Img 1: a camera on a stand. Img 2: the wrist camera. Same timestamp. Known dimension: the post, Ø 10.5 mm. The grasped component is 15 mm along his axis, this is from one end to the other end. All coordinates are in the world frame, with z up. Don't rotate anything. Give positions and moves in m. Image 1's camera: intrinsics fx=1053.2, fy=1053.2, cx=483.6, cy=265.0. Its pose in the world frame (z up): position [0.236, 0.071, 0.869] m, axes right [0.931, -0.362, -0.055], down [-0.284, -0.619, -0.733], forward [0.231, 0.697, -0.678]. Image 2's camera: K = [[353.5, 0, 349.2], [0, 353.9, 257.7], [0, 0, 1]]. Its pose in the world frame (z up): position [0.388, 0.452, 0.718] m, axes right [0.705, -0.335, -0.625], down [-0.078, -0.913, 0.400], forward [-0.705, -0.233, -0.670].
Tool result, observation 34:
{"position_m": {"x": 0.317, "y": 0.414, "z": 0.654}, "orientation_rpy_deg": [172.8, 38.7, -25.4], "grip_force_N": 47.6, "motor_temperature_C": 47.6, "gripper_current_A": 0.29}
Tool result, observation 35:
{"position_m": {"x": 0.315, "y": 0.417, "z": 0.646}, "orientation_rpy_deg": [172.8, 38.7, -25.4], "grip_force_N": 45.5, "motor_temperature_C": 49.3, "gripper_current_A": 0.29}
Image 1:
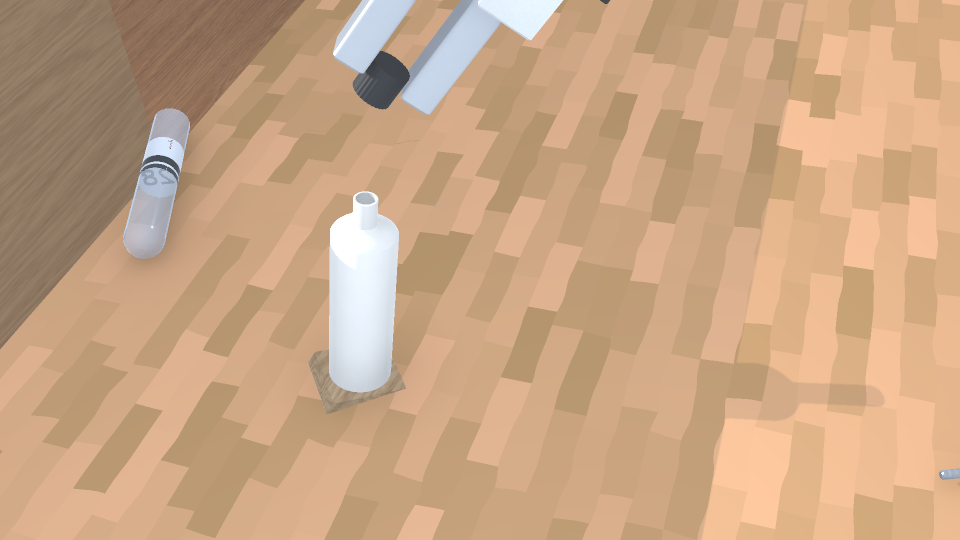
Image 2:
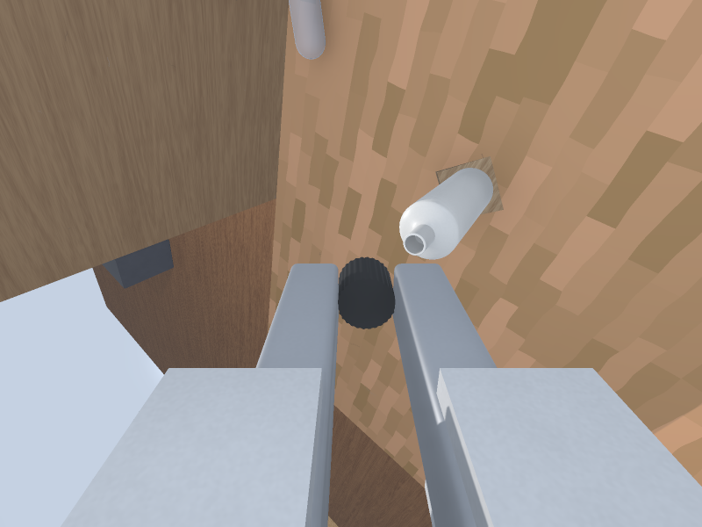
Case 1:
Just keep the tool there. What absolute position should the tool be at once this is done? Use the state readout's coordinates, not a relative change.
{"x": 0.315, "y": 0.417, "z": 0.646}

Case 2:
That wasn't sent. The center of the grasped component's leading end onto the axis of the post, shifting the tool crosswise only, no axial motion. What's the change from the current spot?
{"x": -0.002, "y": -0.005, "z": 0.000}
